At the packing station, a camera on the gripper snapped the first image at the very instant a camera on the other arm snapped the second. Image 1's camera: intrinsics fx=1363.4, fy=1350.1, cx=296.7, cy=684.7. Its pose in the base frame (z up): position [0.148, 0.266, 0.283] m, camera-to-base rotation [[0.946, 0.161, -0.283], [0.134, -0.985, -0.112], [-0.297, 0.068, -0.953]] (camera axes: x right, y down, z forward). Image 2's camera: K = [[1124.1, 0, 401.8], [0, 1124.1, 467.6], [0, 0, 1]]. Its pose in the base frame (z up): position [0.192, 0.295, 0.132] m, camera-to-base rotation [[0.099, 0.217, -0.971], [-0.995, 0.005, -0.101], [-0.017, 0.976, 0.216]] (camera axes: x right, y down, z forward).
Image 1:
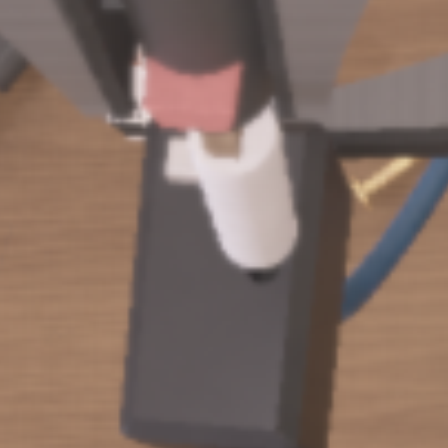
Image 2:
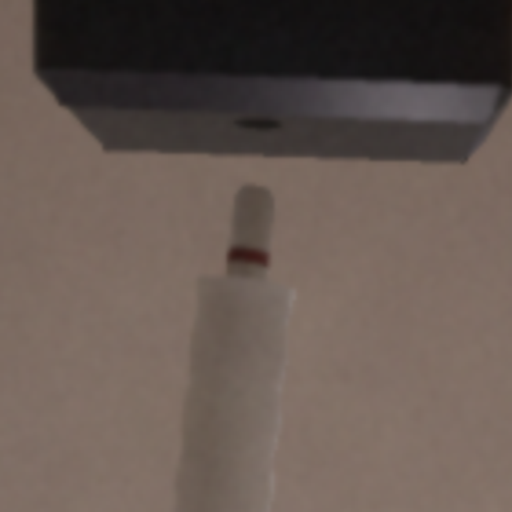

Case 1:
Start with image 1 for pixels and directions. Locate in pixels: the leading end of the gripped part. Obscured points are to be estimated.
[264, 254]

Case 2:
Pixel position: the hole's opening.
[262, 266]

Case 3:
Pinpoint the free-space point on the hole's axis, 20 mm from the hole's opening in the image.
[227, 222]

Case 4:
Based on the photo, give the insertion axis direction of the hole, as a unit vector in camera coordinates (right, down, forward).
[0.16, -0.07, 0.98]

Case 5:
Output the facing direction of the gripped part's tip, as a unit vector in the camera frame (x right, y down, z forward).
[0.06, 0.01, 1.00]

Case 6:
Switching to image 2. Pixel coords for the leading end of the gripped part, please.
[255, 189]

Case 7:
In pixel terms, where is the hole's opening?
[258, 123]

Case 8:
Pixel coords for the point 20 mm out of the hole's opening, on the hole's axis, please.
[255, 353]

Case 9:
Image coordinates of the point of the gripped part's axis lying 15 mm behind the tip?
[237, 361]

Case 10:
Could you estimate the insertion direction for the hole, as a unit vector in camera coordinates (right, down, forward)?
[0.02, -1.00, -0.08]

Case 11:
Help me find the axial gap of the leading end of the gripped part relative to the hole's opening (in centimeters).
0.6

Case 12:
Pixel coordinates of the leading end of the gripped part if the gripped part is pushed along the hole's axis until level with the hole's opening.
[256, 120]

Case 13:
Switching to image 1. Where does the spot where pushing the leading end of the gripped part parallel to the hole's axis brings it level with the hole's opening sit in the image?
[273, 266]

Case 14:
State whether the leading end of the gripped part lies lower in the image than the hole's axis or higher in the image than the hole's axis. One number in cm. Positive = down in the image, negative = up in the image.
0.0

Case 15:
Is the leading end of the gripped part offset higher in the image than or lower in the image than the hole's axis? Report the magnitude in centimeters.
0.0 cm

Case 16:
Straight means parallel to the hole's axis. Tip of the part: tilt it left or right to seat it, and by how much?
Right by 6°

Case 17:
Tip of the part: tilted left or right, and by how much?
Left by 6°

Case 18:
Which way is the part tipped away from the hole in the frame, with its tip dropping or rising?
dropping

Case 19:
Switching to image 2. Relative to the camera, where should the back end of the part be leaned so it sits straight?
Away from the camera

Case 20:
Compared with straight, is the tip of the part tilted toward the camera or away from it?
The tip is tilted 5° away from the camera.
